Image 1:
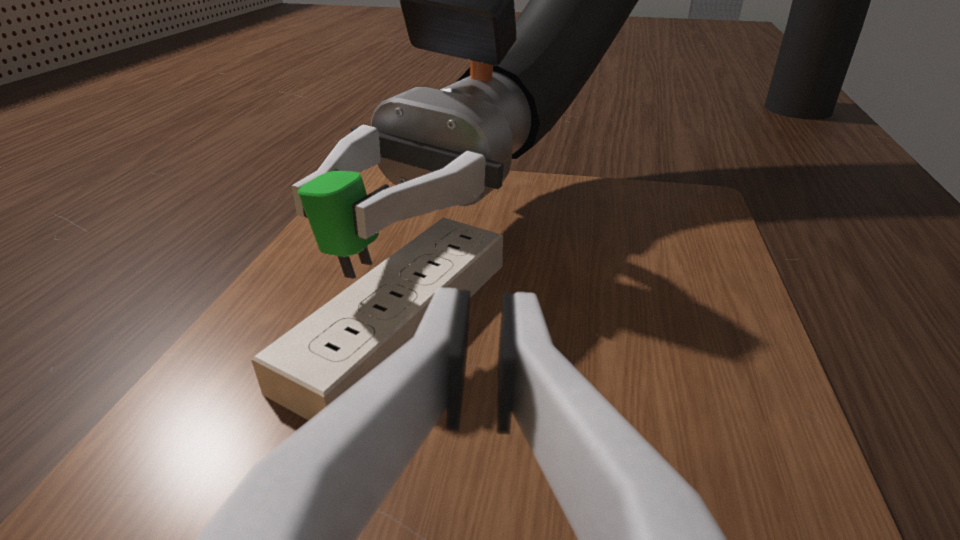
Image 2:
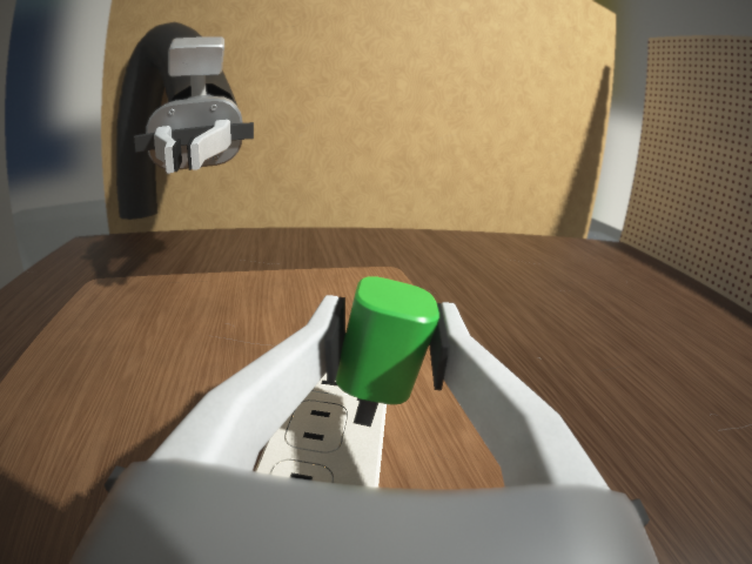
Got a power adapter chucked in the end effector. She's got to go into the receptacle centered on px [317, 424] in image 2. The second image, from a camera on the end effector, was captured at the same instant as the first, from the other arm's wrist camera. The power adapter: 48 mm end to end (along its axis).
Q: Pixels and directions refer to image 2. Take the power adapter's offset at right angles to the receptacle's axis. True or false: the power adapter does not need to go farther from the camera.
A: False

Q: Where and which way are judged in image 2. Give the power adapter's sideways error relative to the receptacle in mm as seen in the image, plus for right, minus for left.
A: +17 mm

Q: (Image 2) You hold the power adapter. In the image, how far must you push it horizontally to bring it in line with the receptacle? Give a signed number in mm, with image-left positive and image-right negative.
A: +17 mm

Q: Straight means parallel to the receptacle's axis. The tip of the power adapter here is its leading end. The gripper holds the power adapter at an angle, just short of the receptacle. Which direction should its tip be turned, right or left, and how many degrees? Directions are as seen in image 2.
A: Right, 10 degrees
